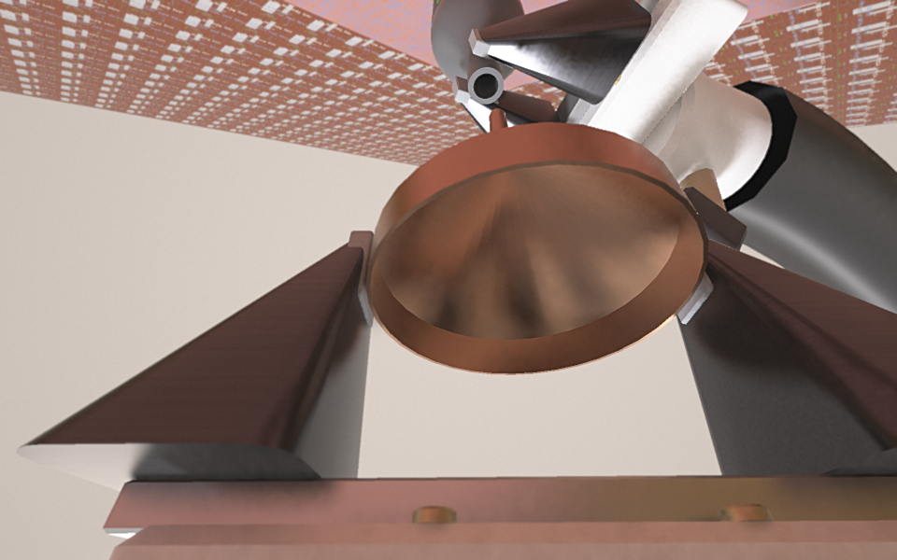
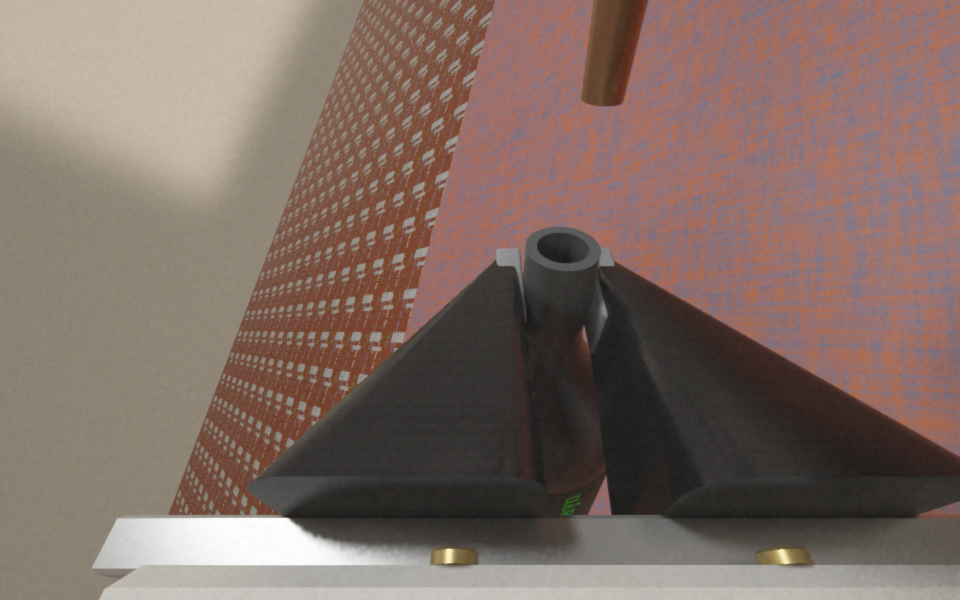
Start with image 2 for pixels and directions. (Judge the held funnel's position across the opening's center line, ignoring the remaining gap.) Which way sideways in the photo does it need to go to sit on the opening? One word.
left
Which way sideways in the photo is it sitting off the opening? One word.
right
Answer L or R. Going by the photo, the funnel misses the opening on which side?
R
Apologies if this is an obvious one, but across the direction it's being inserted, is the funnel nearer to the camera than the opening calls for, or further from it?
nearer
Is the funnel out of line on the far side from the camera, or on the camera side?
On the camera side, 1 mm.
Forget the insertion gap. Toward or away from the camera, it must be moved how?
Away from the camera
